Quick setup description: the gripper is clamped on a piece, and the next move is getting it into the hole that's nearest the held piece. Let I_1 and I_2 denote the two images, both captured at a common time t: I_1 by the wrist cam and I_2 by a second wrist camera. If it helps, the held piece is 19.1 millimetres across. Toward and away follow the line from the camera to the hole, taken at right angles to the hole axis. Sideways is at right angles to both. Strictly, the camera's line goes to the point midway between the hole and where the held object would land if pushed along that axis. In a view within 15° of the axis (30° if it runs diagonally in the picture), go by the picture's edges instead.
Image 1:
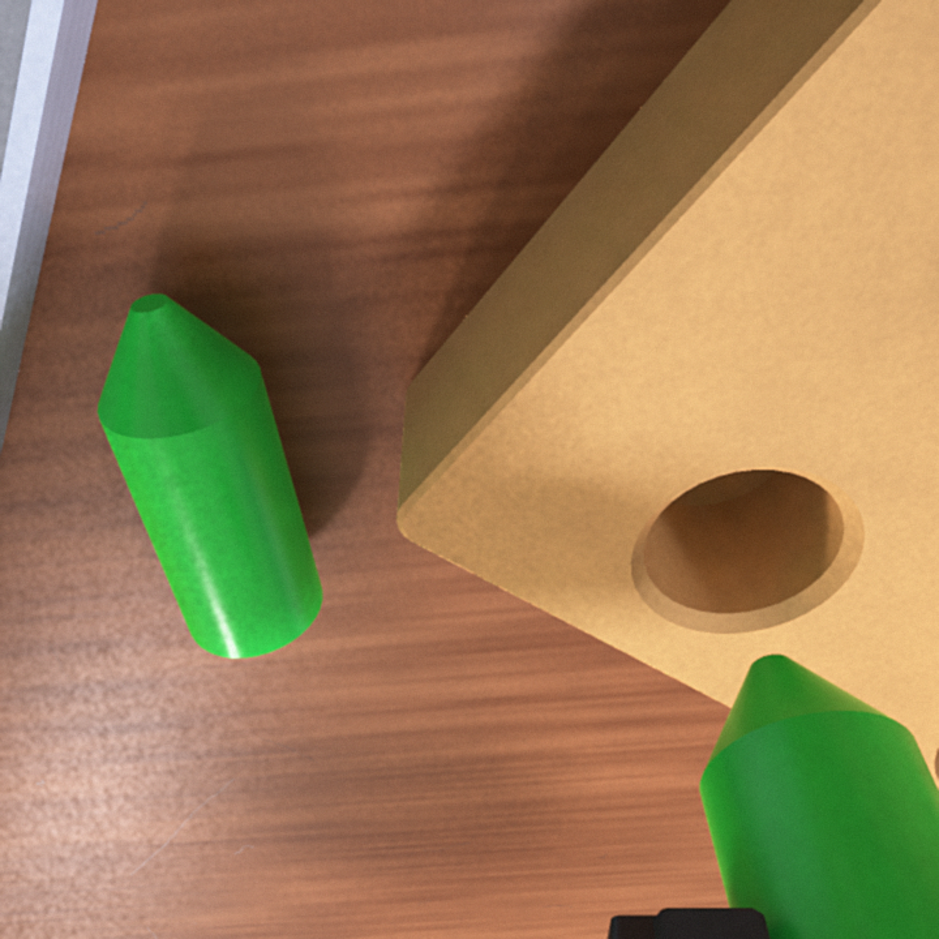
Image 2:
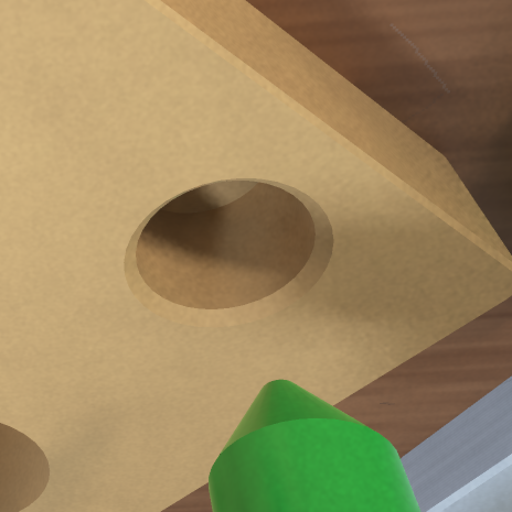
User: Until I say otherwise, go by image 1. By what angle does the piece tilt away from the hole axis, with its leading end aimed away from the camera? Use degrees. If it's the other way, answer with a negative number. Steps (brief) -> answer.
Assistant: If it were straight, the piece would be seen about 53° from end-on
It's seen about 57° from end-on
Its rear end leans 57 - 53 = 4° away from the camera, so its leading end points towards the camera
Answer: -4
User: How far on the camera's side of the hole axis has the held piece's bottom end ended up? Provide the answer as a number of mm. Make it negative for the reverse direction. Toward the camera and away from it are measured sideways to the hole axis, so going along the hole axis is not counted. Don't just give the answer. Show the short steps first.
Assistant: Image 1: leading end at [770, 666], hole at [746, 556]
Image 2: leading end at [278, 391], hole at [227, 258]
Let g be the gap along the axis, d the offset away from image 1's camera, and s the offset to the right in image 1
s ≈ -1.2 mm
In image 1 it looks 10.8 mm out along the axis: 0.72 g + 0.69 d = 10.8
In image 2 it looks 15.9 mm out along the axis: 0.72 g - 0.7 d + 0.01 s = 15.9
Solving: g = 18.5 mm, d = -3.7 mm
Answer: 3.7
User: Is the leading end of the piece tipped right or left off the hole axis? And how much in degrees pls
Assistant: Left, 1 deg
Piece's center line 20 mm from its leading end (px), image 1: [840, 866]
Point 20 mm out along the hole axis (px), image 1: [793, 698]
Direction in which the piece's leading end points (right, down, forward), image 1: [-0.06, -0.67, 0.74]
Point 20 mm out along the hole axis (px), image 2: [265, 384]
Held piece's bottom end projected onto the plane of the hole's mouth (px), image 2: [242, 275]
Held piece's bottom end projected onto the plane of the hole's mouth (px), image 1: [728, 536]
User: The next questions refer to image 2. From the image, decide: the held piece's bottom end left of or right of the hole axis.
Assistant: Right
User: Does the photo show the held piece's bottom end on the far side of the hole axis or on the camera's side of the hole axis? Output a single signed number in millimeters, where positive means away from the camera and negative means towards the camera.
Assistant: 3.8
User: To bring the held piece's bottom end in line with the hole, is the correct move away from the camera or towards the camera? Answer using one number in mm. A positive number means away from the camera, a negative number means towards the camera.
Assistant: -3.8
